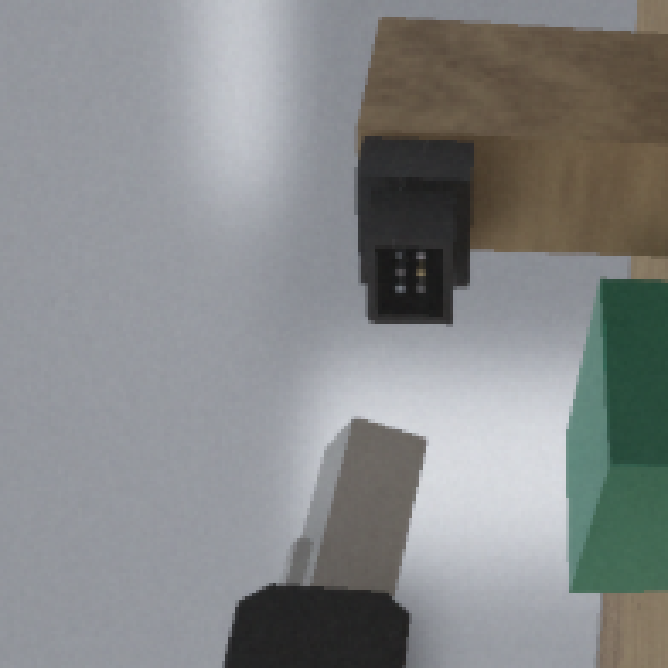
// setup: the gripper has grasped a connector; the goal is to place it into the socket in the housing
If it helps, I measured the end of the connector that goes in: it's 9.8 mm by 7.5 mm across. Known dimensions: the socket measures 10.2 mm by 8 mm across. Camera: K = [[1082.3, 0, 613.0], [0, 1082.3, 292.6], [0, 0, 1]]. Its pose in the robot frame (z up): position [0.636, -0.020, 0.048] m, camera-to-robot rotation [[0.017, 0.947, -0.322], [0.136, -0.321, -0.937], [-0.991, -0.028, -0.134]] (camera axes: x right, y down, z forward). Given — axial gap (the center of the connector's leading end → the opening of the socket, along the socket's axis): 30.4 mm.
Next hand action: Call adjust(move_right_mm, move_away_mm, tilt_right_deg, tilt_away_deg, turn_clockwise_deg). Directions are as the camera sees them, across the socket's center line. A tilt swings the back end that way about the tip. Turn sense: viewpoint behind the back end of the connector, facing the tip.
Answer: adjust(1.7, 2.3, 7, -26, -23)

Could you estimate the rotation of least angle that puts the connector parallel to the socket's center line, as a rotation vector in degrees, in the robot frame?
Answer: [-5, 8, 25]

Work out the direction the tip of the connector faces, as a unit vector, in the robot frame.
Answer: [-0.97, -0.18, -0.16]

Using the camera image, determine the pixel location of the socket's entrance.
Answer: (409, 282)

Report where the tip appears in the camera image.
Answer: (376, 440)

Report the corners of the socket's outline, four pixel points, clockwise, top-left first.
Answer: (375, 246), (443, 248), (442, 316), (377, 314)

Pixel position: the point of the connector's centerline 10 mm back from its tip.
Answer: (352, 539)

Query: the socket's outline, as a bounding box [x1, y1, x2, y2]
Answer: [375, 246, 443, 316]

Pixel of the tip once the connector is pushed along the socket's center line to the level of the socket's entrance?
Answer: (397, 265)

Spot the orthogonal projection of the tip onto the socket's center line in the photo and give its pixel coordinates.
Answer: (391, 459)

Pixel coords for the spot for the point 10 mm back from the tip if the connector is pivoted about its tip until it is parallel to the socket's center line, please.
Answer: (367, 517)
